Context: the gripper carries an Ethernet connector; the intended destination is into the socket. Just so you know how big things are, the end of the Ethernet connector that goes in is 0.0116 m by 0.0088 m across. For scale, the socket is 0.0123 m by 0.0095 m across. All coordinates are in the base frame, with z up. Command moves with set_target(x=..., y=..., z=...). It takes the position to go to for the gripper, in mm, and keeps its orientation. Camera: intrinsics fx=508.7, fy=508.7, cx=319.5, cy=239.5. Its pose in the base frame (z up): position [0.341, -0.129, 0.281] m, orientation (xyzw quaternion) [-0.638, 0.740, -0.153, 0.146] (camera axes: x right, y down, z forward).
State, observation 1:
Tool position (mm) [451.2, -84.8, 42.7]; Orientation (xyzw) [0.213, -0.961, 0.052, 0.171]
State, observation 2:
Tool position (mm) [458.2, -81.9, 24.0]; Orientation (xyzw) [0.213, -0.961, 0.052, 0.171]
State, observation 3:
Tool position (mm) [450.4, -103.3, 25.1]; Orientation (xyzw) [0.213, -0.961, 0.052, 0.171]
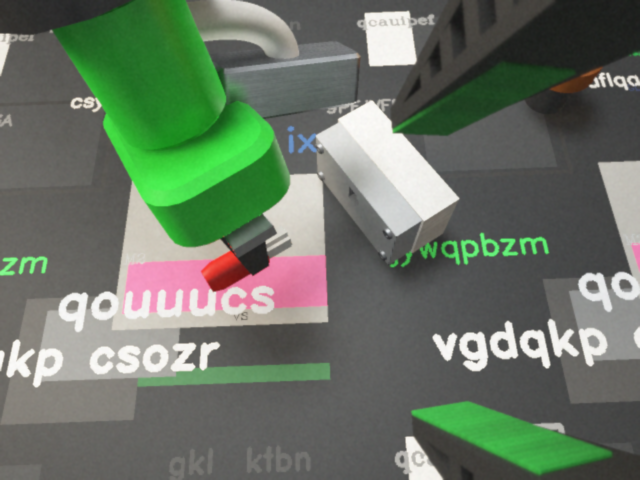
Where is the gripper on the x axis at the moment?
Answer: 450.4
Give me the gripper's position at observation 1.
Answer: [451.2, -84.8, 42.7]
